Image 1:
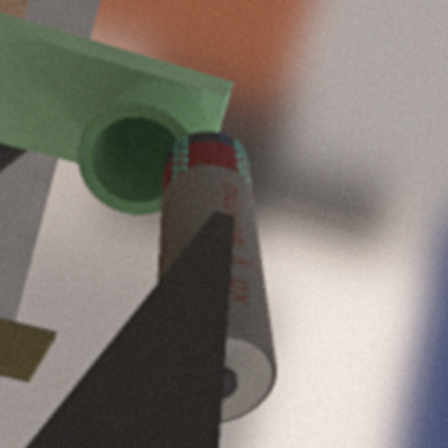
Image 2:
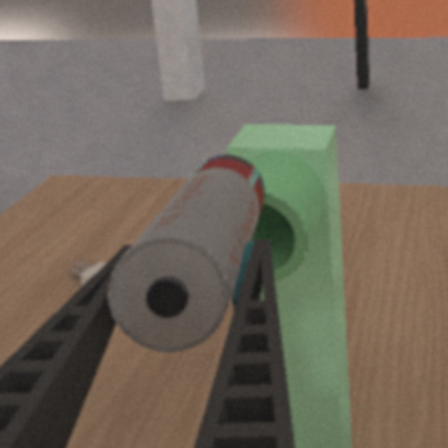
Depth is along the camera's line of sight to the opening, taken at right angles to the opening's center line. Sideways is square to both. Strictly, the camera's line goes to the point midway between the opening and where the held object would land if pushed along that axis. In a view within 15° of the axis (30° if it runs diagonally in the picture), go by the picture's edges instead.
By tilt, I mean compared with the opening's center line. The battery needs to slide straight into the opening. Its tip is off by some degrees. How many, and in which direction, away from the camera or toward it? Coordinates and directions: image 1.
8 degrees, toward the camera.
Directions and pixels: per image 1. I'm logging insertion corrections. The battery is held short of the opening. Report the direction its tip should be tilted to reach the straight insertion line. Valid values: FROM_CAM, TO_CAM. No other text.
FROM_CAM
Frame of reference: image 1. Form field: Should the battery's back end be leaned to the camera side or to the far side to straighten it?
The back end should be leaned 8° to the camera side.
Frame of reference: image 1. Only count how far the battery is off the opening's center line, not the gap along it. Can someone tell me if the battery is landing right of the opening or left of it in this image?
It's landing right of it.
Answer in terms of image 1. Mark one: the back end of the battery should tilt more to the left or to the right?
left
